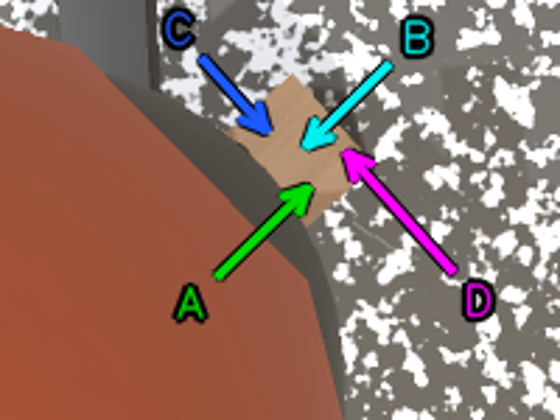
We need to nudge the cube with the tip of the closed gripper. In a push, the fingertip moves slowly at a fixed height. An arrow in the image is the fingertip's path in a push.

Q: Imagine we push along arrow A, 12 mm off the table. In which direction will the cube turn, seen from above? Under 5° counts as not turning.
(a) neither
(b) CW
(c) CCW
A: c
